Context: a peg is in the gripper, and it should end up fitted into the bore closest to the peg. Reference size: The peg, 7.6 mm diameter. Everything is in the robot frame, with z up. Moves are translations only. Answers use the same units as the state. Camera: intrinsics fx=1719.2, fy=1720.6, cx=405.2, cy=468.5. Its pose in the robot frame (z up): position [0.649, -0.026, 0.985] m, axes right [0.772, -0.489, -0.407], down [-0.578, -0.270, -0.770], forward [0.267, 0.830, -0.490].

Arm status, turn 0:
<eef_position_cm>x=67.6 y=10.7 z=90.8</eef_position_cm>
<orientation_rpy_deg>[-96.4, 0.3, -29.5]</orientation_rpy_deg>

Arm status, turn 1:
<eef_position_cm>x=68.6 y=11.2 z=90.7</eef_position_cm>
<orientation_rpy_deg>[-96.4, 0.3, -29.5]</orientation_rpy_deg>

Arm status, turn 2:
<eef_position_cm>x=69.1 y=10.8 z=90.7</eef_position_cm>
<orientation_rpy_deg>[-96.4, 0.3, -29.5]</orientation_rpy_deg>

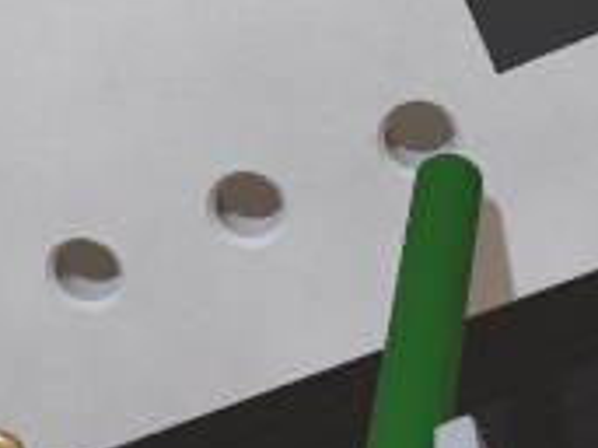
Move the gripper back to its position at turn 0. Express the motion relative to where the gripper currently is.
x=-1.5 y=-0.1 z=0.1
